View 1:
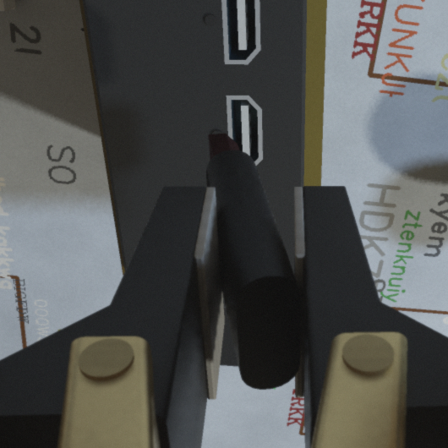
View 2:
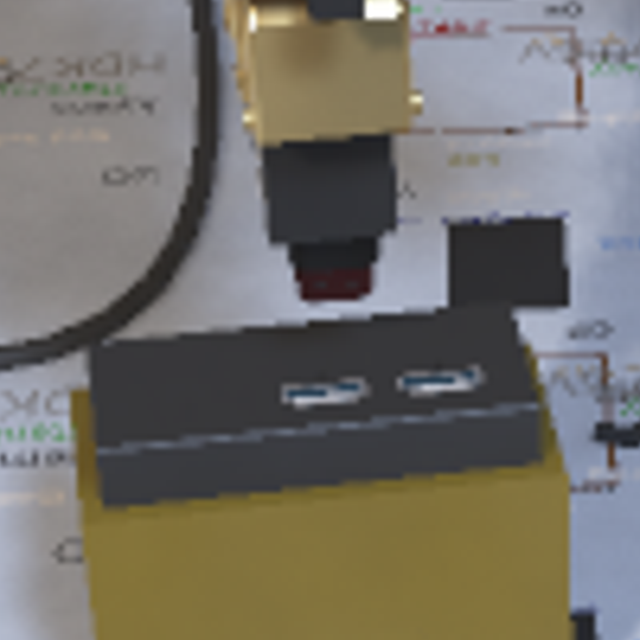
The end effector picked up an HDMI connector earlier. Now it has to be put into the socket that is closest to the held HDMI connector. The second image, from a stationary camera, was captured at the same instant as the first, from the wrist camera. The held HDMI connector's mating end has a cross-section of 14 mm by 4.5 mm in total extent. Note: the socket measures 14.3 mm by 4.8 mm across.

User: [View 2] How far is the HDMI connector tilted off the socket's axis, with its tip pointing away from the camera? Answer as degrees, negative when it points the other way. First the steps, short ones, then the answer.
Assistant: If it were straight, the HDMI connector would be seen about 58° from end-on
It's seen about 47° from end-on
Its back end leans 58 - 47 = 11° towards the camera, so its tip points away from the camera
Answer: 11
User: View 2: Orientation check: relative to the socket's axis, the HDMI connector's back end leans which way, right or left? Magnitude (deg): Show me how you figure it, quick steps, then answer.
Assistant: Tip at [335, 293]
10 mm back along its center line: [334, 253]
If it were straight, that would be at [332, 246]
The difference has a component of 2.1 px right
At about 5.49 px/mm, that's 2.1 / 5.49 = 0.4 mm
Its back end leans asin(0.4 / 10) = 2° that way, so its tip points left
Answer: 2° right
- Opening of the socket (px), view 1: [245, 134]
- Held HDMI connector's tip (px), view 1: [224, 171]
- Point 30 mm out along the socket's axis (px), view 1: [235, 223]
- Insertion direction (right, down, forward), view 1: [-0.05, -0.54, 0.84]
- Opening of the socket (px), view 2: [324, 393]
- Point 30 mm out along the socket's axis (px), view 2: [314, 255]
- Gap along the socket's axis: 20.2 mm
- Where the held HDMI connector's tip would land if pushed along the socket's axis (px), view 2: [341, 385]
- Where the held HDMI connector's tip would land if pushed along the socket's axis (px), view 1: [232, 117]
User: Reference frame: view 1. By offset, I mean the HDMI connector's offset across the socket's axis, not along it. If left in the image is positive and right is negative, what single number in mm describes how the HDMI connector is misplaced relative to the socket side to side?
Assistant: +2.7 mm
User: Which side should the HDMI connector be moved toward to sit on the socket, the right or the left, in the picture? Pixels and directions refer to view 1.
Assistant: right
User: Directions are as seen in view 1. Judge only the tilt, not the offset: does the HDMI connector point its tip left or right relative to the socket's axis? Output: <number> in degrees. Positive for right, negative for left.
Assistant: -11
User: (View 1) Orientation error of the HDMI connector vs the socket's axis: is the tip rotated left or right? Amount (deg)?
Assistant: 11° left
